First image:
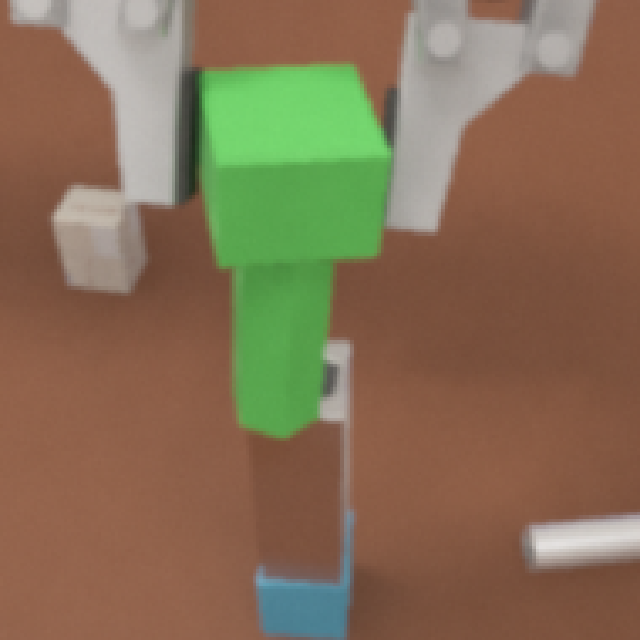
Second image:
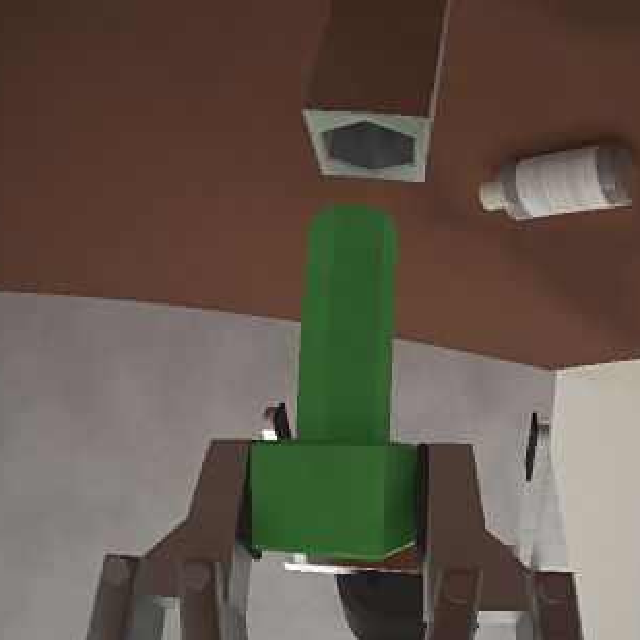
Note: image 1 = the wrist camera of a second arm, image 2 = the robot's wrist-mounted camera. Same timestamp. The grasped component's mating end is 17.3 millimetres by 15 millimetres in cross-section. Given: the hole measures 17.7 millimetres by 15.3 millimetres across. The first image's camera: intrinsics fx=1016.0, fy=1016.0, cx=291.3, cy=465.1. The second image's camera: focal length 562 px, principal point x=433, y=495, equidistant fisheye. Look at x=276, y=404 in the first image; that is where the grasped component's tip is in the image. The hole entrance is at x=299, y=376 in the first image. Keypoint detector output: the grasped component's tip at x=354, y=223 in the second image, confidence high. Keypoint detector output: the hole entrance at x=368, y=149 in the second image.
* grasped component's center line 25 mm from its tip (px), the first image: x=281, y=303
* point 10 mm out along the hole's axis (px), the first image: x=298, y=340
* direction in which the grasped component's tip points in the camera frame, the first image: [-0.05, 0.65, 0.76]
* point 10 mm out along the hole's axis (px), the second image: x=360, y=199
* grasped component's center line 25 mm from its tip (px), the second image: x=347, y=347
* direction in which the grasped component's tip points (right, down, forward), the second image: [0.03, -1.00, -0.06]
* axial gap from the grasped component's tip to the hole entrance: 7.8 mm
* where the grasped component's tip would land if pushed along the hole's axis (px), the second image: x=360, y=188
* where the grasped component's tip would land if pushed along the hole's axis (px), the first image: x=277, y=432

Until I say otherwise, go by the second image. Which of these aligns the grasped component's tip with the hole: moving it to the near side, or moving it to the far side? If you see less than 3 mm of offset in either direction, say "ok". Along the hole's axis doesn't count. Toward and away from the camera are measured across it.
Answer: near side

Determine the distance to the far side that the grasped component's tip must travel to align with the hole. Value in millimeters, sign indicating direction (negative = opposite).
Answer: -16.0

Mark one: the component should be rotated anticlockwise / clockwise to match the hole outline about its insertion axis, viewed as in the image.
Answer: clockwise

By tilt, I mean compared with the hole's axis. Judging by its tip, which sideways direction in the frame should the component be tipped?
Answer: Right

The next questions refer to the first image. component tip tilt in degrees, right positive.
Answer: -5
